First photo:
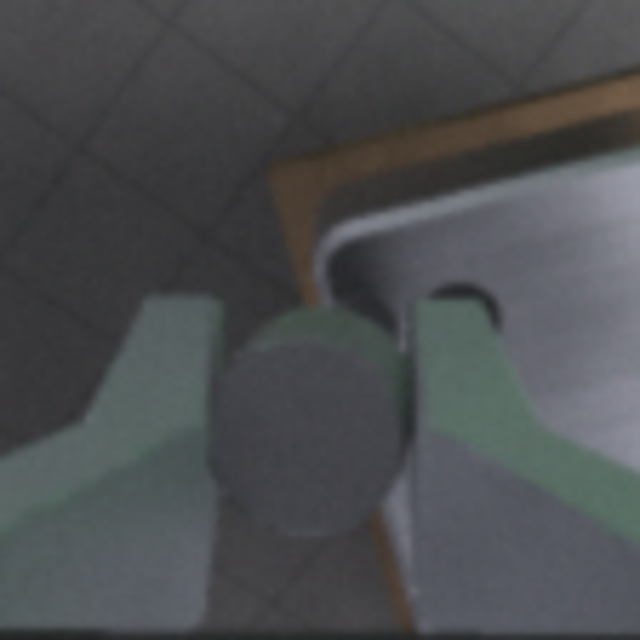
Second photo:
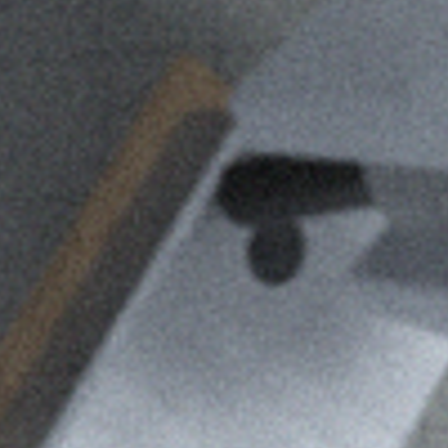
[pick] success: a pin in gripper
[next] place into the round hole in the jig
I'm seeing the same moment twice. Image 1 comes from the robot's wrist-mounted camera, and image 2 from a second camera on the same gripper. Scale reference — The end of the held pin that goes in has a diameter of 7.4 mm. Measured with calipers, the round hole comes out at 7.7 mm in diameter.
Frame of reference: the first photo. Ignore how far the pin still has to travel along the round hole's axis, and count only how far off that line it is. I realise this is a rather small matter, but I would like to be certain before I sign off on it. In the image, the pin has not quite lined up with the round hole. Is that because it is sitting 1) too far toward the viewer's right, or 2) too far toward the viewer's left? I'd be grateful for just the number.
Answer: 2
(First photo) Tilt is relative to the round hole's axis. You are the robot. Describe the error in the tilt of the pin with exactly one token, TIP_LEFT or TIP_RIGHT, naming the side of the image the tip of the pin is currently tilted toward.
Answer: TIP_RIGHT
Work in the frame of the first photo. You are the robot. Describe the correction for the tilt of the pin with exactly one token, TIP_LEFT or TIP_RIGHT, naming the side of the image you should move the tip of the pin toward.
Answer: TIP_LEFT
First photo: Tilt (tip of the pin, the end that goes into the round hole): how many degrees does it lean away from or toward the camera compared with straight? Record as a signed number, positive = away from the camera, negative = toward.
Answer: 13.3°
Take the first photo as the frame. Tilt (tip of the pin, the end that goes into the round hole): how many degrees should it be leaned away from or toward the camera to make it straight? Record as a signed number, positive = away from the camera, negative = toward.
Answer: -13.3°
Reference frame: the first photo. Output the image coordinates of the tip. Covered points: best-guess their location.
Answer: [360, 336]
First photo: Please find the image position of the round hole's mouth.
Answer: [458, 322]
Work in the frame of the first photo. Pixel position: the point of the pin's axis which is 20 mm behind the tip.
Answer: [333, 384]
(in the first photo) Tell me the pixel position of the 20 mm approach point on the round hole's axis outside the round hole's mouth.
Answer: [476, 420]
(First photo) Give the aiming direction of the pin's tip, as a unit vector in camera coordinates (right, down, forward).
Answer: [0.12, -0.22, 0.97]
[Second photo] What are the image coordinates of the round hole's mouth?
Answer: [276, 250]
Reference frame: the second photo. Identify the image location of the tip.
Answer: [245, 192]
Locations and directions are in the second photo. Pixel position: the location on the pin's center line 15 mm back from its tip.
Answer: [341, 173]
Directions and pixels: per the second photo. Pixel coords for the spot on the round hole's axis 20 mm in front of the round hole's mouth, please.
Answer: [394, 283]
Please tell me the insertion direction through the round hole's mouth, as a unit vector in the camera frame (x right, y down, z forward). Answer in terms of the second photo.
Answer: [-0.58, -0.14, 0.80]
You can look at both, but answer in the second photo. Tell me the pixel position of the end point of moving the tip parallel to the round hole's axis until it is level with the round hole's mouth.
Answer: [230, 189]
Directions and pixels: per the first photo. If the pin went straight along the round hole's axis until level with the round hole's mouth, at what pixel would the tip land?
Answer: [359, 323]
